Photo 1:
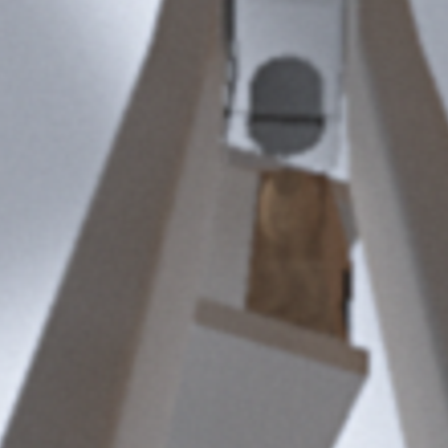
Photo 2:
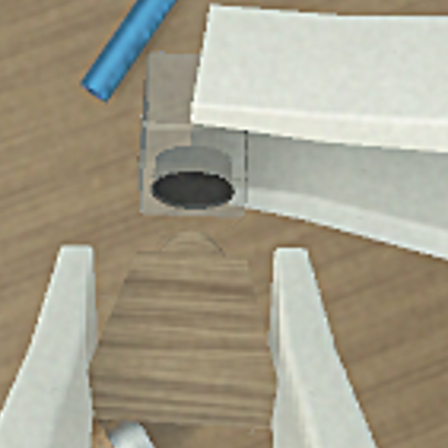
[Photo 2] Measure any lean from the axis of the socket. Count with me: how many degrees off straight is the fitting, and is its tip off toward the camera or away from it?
3 degrees, toward the camera.
